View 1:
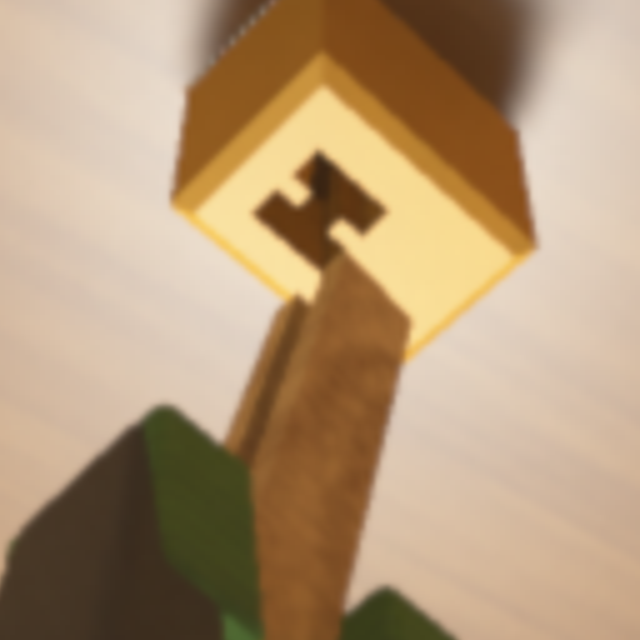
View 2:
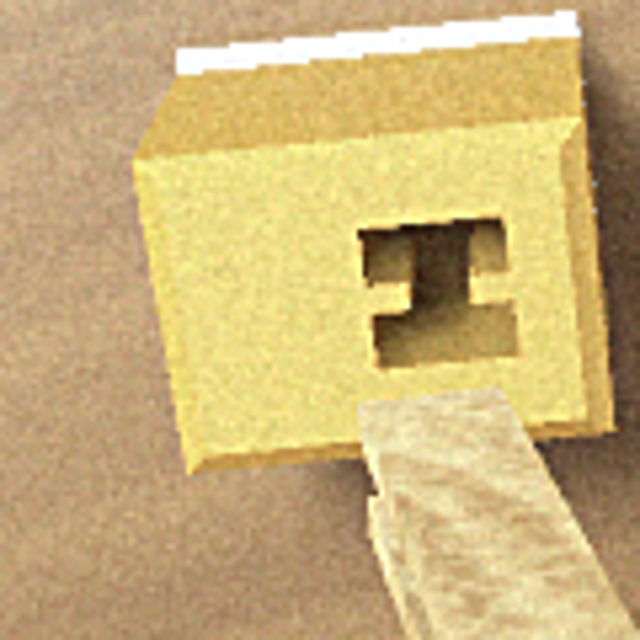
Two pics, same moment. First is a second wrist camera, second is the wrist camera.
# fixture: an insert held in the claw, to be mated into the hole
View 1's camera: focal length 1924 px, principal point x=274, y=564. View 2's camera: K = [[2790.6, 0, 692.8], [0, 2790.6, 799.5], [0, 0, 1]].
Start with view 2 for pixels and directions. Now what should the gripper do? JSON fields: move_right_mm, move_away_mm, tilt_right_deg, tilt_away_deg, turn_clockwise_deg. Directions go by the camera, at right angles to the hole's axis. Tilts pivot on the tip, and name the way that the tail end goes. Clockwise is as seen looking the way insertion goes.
{"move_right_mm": -0.8, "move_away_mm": -3.1, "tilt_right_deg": -10, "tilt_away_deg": 2, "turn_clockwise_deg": -2}
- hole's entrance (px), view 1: x=319, y=212
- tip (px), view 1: x=344, y=314
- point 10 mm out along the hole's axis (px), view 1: x=319, y=266
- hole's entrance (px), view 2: x=440, y=293
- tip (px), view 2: x=434, y=461
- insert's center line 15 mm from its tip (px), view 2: x=477, y=555
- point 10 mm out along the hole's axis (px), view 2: x=434, y=341
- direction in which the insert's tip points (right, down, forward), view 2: [-0.23, -0.43, 0.87]
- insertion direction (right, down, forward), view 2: [-0.05, -0.45, 0.89]
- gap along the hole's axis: 22.2 mm
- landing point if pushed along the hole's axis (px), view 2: x=446, y=342
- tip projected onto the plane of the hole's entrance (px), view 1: x=344, y=189
